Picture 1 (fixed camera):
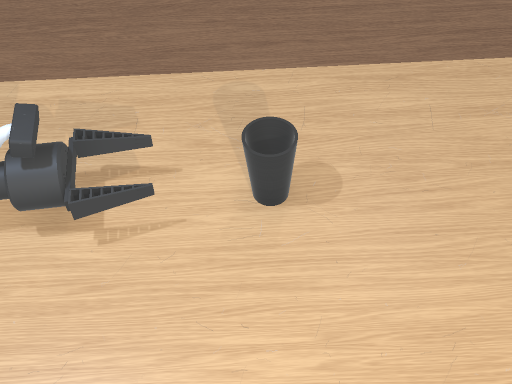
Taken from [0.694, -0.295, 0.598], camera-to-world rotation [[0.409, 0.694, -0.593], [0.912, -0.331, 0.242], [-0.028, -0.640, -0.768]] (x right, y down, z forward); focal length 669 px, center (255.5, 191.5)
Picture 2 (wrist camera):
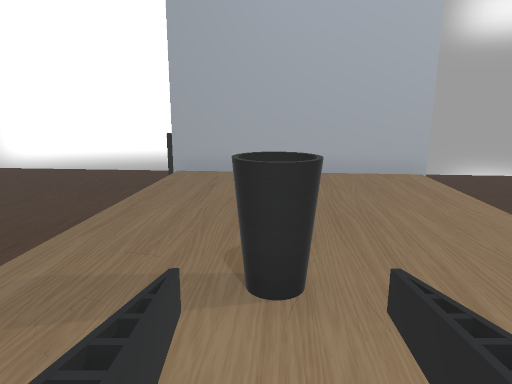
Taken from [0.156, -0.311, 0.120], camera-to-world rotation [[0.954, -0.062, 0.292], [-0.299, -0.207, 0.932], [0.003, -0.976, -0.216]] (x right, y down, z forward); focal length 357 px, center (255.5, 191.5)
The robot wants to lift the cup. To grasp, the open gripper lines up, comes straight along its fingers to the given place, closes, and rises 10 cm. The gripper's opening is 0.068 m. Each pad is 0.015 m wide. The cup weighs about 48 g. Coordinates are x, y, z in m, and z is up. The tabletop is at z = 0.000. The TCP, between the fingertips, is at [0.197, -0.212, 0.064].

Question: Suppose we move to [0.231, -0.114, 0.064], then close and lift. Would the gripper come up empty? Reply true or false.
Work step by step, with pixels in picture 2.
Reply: Open fingertips: [219, 208] and [331, 208]
Their height above the table: 0.064 m
Way in: clear.
The fingers overlap it by 0.003 m from their tips.
They only catch its edge, so the first finger pushes it aside.
Answer: true
